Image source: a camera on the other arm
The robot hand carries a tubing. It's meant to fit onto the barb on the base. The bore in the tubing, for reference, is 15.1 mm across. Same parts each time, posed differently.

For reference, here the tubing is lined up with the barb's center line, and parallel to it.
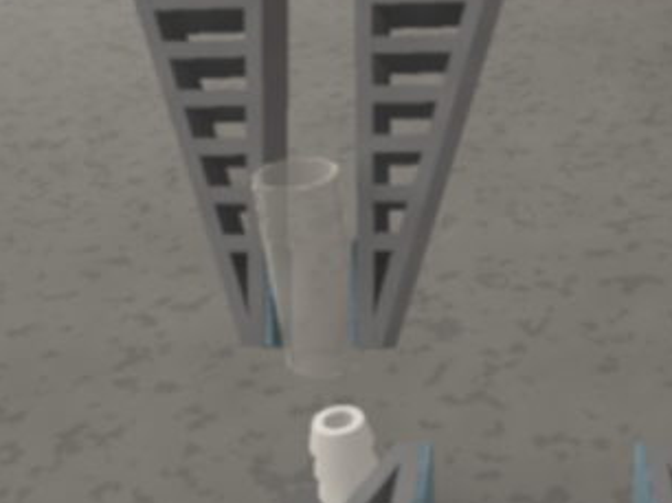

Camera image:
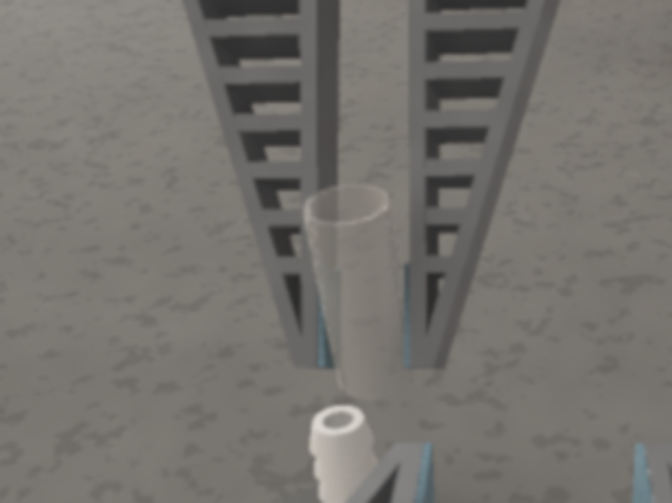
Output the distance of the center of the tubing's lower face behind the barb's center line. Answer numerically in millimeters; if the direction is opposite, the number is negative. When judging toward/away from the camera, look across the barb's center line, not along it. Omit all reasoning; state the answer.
-2.5

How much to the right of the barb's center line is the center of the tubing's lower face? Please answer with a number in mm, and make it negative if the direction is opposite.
10.0
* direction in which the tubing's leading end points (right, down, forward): [0.05, 0.80, 0.60]

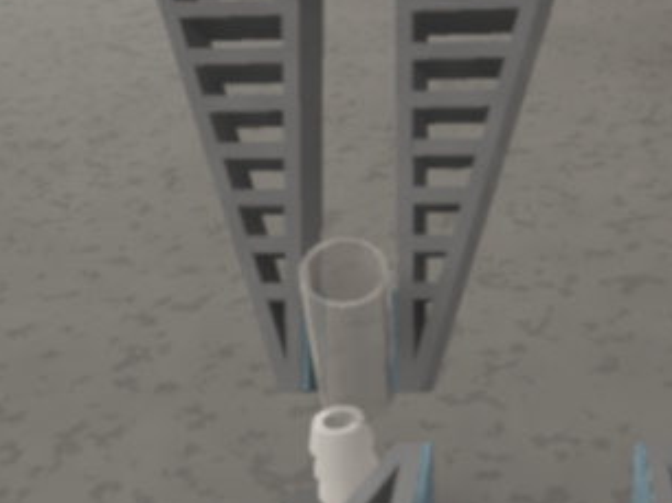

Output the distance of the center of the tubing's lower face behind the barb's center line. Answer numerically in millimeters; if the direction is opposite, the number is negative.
0.3

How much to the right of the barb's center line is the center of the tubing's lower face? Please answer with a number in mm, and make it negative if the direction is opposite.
5.5
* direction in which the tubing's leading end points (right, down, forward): [-0.07, 0.55, 0.83]

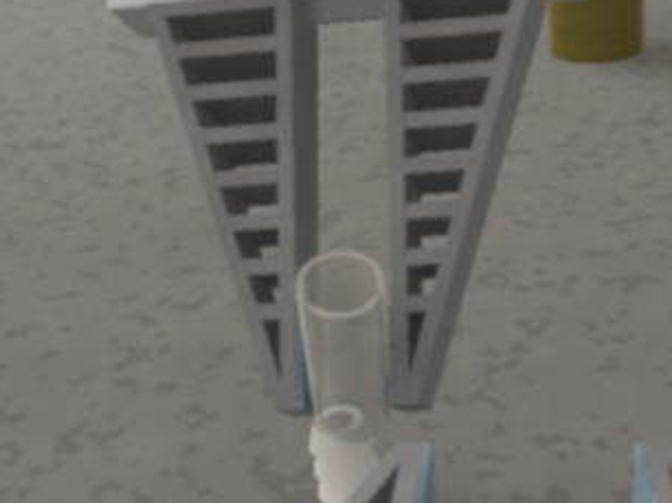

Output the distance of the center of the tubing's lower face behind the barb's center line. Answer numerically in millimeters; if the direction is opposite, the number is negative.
-2.7

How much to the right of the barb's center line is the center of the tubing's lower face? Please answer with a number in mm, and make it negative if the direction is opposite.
3.8
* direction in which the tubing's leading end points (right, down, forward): [-0.07, 0.61, 0.79]

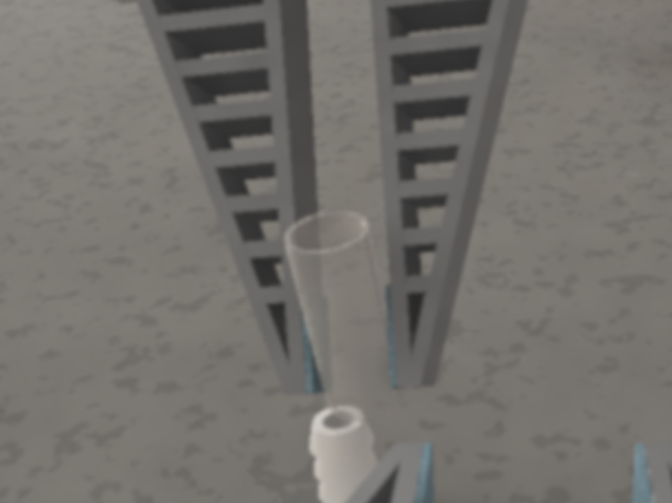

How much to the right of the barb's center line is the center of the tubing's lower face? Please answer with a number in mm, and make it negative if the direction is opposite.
7.0
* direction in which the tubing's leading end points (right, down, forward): [0.09, 0.80, 0.60]

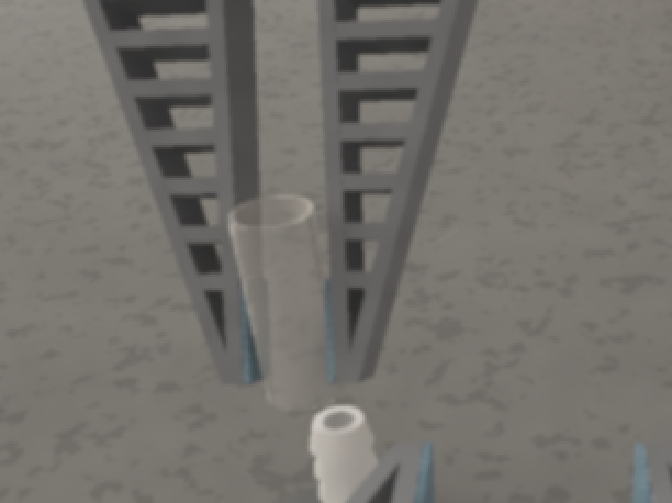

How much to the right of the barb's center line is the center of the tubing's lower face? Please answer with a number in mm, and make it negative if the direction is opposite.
-5.8
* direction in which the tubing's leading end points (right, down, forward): [0.05, 0.85, 0.53]

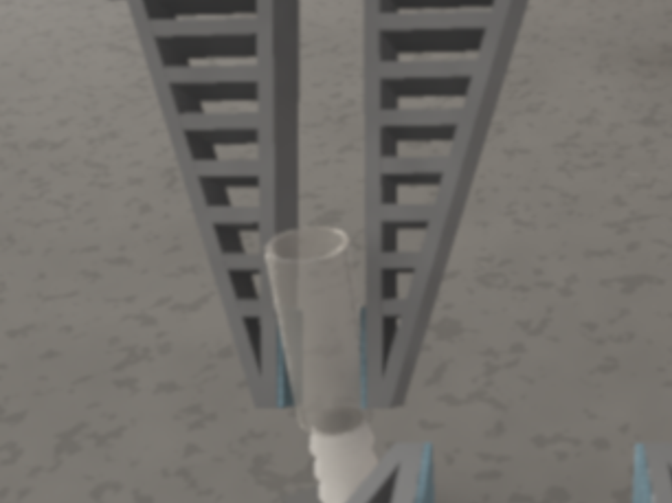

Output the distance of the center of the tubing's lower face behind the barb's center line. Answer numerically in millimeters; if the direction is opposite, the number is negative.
0.1

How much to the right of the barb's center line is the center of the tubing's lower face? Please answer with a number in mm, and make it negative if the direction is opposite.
-0.1
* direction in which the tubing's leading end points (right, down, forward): [0.05, 0.85, 0.53]

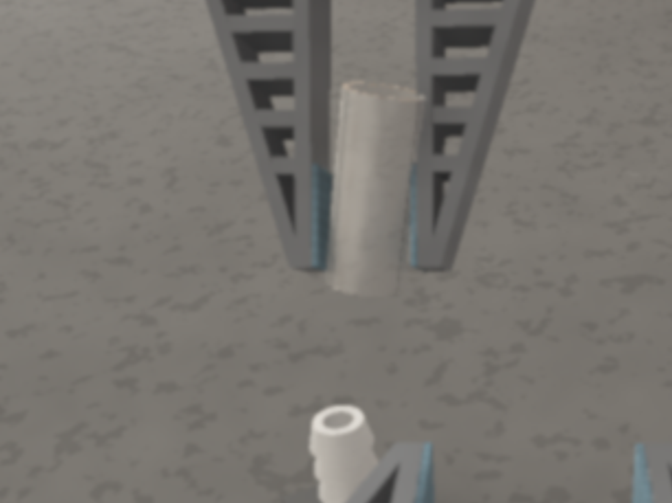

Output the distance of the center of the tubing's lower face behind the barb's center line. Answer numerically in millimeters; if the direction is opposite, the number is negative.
10.4

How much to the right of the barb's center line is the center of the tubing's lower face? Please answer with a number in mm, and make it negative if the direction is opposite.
10.6
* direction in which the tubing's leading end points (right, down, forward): [-0.15, 0.91, 0.37]
